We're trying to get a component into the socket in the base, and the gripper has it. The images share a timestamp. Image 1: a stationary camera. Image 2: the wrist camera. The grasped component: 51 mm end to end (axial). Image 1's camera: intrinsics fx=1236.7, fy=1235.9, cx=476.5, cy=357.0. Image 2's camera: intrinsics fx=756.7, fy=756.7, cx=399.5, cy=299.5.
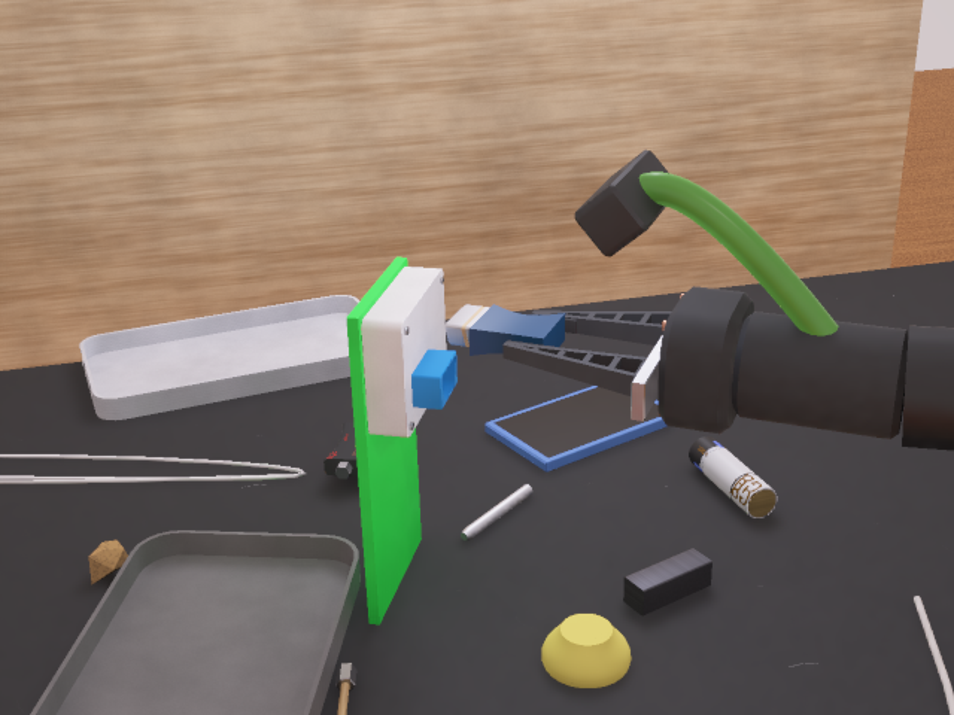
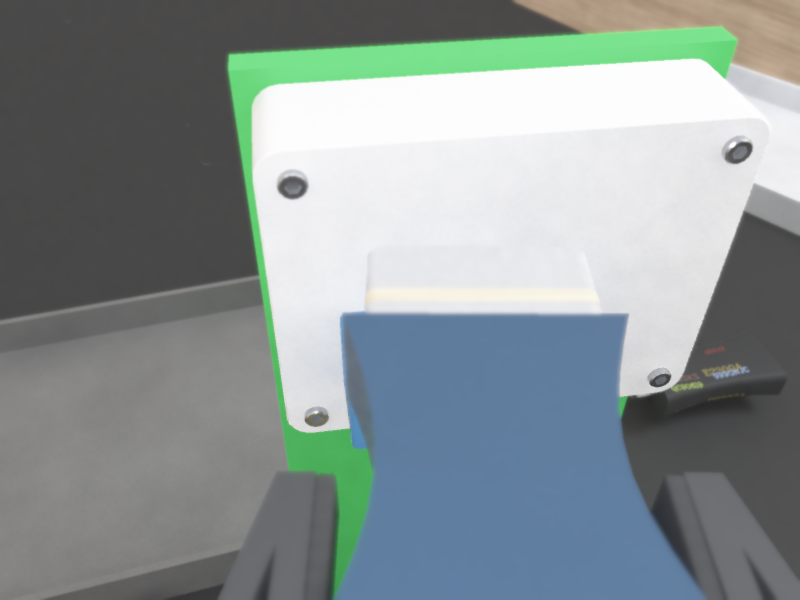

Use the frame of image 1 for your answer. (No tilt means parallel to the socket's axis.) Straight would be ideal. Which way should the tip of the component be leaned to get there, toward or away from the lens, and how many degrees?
Toward the lens, 8°

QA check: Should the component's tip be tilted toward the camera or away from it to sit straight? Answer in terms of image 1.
The tip should be tilted 8° toward the camera.

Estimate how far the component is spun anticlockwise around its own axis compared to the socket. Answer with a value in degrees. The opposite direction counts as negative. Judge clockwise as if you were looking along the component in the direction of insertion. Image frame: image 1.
0

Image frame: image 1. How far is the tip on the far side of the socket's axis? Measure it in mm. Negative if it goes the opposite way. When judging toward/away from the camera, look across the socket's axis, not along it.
-11.8

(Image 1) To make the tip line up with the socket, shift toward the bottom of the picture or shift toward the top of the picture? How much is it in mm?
down, 26.8 mm

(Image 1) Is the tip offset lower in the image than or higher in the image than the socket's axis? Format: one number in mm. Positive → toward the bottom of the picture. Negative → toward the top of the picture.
-26.8

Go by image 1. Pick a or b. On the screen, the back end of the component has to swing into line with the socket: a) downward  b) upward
b

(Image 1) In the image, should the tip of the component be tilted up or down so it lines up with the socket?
down
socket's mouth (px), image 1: (449, 379)
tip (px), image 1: (455, 326)
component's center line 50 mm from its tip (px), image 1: (552, 339)
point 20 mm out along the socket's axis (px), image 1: (488, 383)
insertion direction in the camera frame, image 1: [-0.97, -0.07, 0.21]
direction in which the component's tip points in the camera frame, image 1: [-0.93, -0.13, 0.35]
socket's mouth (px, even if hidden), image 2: (450, 405)
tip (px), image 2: (472, 282)
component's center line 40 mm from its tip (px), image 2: (503, 559)
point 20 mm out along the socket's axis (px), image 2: (478, 511)
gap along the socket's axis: 4.0 mm
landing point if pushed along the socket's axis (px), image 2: (466, 264)
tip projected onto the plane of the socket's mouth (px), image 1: (447, 325)

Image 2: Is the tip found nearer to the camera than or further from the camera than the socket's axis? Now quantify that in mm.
nearer, 28.1 mm

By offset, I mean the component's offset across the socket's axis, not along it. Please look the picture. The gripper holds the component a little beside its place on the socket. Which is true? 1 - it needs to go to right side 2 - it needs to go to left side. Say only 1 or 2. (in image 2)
2
